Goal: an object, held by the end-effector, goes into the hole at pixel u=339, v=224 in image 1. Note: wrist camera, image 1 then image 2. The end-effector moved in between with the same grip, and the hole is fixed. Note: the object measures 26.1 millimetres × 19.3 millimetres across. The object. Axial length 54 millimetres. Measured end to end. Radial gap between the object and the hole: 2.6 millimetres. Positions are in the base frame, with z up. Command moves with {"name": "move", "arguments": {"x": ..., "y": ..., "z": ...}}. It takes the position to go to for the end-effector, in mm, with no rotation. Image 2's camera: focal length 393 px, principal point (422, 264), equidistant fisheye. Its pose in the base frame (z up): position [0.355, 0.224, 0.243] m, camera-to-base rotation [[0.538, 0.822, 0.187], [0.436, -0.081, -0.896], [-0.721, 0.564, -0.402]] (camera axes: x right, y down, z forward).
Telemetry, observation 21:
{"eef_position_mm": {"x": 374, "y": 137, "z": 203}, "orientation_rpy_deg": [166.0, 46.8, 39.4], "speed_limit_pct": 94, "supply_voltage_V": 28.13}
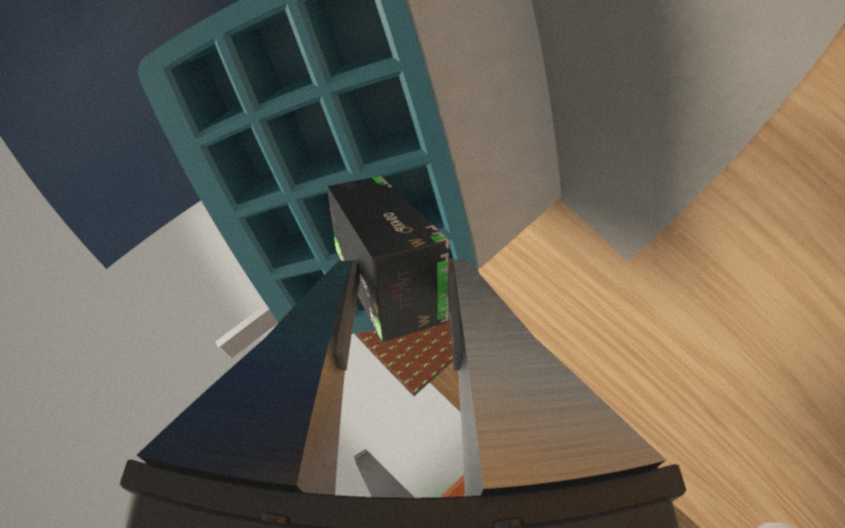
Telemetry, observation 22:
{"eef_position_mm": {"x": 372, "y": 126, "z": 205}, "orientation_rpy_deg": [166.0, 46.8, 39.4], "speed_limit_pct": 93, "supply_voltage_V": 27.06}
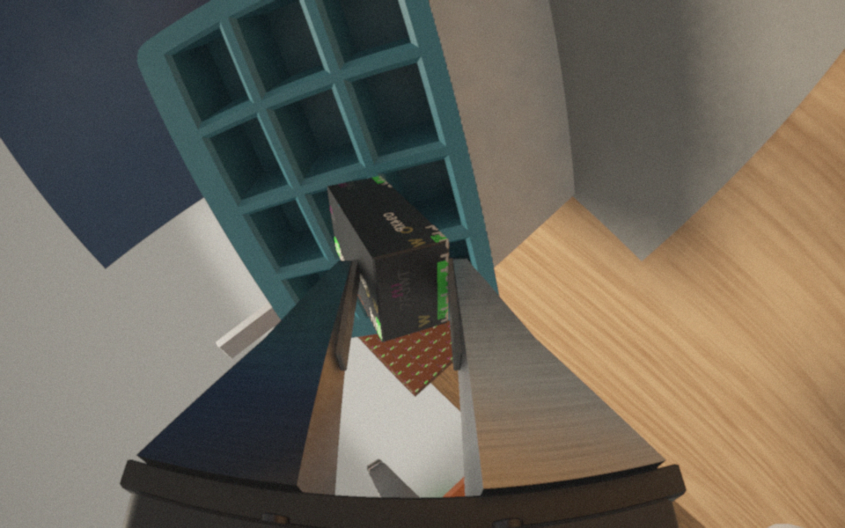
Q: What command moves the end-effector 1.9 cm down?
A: {"name": "move", "arguments": {"x": 372, "y": 126, "z": 186}}
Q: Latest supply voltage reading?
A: 27.06 V
